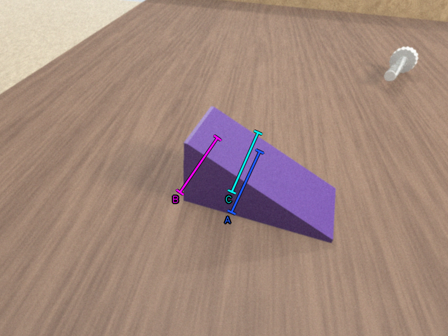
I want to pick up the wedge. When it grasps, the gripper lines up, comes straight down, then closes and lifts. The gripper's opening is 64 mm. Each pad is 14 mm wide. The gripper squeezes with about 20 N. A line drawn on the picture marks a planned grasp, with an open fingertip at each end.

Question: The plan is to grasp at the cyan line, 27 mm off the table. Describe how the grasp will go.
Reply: It's held firmly, and lifts cleanly.
